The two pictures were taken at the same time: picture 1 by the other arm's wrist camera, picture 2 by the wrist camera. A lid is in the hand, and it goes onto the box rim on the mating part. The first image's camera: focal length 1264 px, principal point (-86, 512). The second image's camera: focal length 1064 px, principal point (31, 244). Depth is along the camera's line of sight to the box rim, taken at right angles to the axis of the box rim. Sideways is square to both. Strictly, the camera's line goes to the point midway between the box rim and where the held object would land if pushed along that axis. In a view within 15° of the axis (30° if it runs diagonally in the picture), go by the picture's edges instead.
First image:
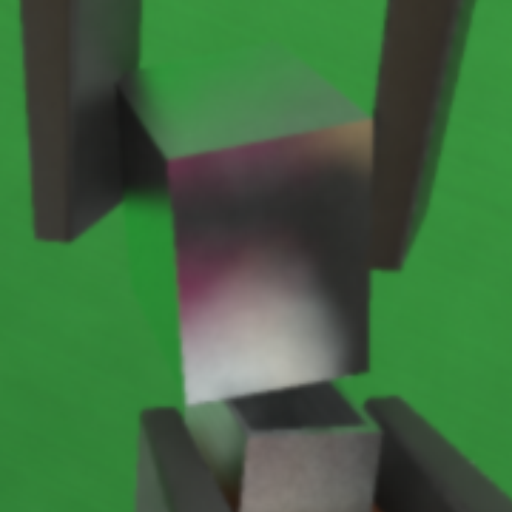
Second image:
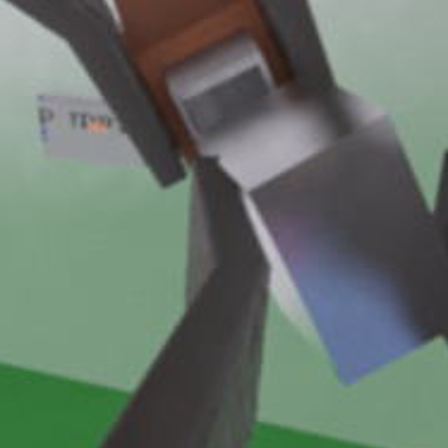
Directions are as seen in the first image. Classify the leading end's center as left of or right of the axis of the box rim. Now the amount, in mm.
4.6 mm left

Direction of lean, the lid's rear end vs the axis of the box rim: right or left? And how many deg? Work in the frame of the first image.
6.6° left

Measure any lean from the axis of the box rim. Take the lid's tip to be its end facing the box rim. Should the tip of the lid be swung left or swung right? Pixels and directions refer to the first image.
It should be swung left.

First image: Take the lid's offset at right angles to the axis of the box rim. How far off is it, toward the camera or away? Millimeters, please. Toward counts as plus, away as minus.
-6.5 mm

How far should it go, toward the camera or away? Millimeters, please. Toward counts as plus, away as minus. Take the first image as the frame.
+6.5 mm

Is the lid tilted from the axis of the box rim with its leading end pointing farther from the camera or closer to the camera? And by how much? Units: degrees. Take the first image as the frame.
7.8° farther

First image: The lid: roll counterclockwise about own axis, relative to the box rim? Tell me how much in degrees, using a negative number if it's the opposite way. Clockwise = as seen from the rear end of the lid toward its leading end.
-0.2

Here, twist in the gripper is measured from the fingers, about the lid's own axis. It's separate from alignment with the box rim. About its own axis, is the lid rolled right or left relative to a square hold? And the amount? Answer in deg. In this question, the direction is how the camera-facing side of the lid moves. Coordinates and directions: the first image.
27.6° right
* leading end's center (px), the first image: (239, 327)
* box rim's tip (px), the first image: (278, 386)
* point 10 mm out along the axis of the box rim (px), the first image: (287, 295)
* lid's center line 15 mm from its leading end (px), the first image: (232, 196)
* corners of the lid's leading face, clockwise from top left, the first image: (131, 289), (283, 260), (369, 374), (186, 407)
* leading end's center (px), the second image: (293, 192)
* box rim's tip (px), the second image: (250, 146)
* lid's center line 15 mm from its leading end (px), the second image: (332, 227)
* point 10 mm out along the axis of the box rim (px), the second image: (265, 176)
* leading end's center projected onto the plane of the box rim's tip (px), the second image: (286, 180)
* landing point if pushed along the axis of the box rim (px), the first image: (236, 362)

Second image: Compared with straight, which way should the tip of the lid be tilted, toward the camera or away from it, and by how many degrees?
Toward the camera, 5.3°
